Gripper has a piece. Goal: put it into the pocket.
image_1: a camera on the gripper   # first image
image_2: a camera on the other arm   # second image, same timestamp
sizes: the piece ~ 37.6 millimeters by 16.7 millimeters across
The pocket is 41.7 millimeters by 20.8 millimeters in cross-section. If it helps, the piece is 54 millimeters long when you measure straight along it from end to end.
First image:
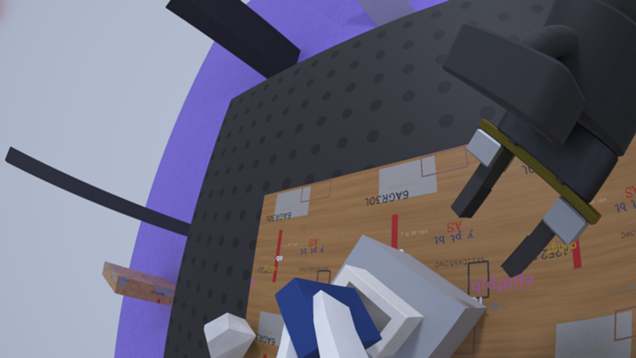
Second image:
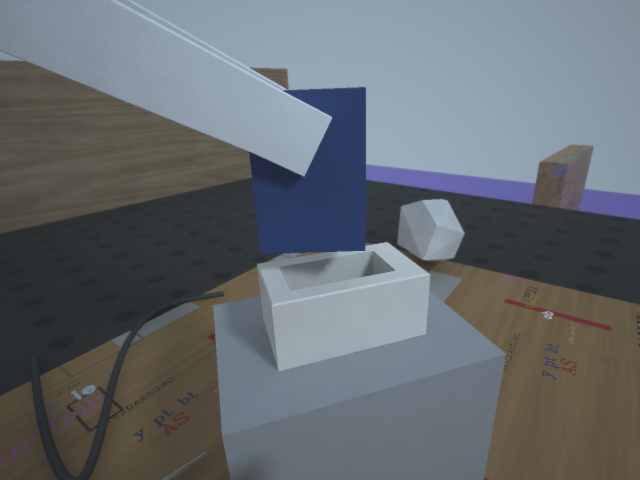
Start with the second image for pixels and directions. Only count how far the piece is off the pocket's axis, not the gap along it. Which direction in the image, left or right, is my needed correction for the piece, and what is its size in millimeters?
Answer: Right, 8.1 mm
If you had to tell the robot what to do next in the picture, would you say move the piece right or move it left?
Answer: I'd say move it right.
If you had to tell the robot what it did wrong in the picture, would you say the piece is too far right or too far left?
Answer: I'd say it's too far left.
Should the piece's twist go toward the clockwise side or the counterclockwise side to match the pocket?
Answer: counterclockwise
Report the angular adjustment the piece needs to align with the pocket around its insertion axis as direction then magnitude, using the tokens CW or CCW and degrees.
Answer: CCW 18
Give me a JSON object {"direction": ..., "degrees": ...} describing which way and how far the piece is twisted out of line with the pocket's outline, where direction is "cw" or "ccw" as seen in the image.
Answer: {"direction": "cw", "degrees": 18}
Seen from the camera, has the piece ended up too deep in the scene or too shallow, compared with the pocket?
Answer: Too shallow
